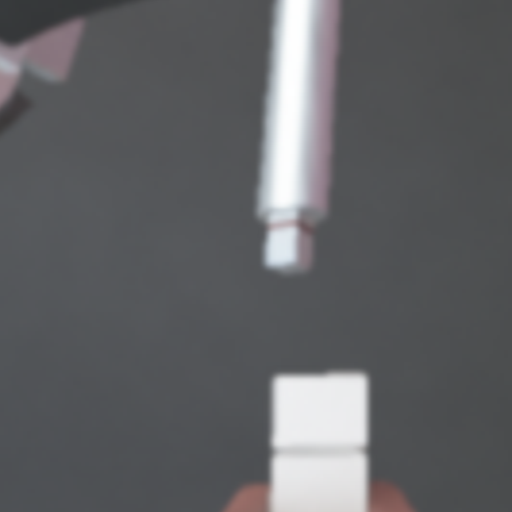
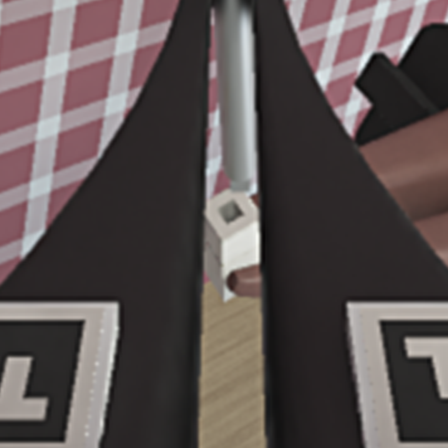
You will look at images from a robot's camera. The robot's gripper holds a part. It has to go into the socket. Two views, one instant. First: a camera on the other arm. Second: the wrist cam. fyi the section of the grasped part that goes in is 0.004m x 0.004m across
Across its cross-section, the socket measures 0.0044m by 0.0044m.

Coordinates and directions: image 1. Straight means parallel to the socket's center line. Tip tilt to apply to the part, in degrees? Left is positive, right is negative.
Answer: -2°
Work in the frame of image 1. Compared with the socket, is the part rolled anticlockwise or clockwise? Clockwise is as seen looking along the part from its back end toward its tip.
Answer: Clockwise
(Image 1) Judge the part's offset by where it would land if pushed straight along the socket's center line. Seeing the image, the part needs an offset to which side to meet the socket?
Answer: The right
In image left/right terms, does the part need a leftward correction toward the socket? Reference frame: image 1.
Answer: No
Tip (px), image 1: [288, 267]
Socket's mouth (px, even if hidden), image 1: [321, 384]
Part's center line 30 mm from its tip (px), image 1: [303, 59]
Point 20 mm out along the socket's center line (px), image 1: [324, 230]
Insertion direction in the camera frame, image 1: [0.04, 0.92, -0.38]
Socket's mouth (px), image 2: [230, 211]
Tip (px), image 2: [240, 184]
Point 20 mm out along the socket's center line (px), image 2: [228, 153]
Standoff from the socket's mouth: 15.0 mm
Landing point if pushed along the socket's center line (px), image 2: [240, 227]
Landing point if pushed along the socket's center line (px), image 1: [285, 385]
